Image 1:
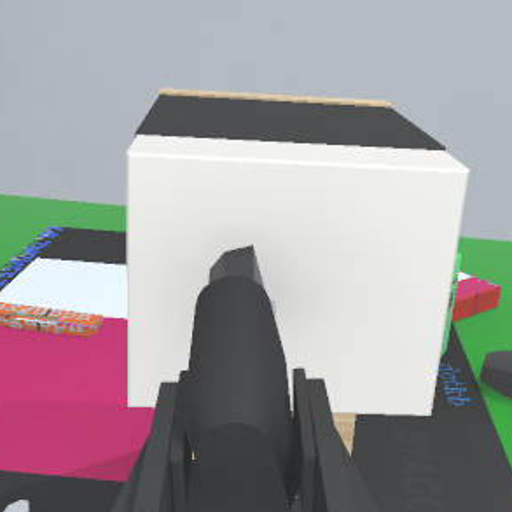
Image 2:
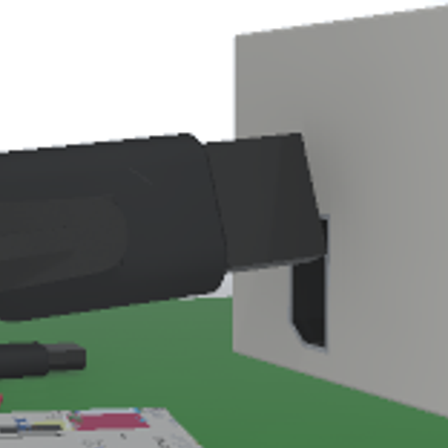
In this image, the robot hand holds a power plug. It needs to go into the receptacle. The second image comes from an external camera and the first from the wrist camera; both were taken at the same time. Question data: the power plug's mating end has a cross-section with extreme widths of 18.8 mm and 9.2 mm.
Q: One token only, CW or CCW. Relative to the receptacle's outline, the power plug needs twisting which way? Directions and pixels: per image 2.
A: CW

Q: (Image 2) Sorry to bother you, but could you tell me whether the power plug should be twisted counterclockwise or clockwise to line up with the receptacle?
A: Clockwise

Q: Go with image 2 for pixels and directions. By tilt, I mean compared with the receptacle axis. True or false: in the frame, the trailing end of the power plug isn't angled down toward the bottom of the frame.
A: False

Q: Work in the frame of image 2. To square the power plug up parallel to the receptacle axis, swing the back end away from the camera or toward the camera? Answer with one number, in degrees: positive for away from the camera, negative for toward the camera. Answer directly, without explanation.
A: -0.9

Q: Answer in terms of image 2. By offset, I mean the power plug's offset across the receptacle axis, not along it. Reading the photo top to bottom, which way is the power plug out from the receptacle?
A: Toward the top

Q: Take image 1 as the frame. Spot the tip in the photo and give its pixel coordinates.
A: [241, 293]

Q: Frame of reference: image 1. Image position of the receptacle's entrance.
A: [245, 347]

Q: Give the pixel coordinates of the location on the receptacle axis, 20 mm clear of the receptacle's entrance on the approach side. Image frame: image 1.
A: [247, 398]

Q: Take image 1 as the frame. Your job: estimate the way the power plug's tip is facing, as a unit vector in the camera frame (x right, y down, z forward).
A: [-0.03, -0.41, 0.91]

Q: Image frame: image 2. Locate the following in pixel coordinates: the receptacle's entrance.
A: [308, 280]

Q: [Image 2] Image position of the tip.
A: [300, 200]

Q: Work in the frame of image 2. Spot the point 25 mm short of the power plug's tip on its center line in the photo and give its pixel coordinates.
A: [151, 219]

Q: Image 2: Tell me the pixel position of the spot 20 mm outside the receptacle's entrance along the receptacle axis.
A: [191, 288]

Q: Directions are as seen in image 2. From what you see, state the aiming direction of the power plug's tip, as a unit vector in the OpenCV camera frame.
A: [0.94, -0.13, 0.31]

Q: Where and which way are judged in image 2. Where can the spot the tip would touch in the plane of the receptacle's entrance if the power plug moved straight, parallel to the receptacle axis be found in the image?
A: [304, 200]

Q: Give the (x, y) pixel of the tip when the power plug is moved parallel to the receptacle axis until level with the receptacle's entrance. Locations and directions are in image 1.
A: [241, 291]

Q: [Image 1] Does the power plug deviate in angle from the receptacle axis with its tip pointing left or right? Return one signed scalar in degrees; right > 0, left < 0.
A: 0.9

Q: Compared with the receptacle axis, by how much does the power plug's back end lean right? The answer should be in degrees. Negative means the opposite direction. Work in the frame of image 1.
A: -0.9
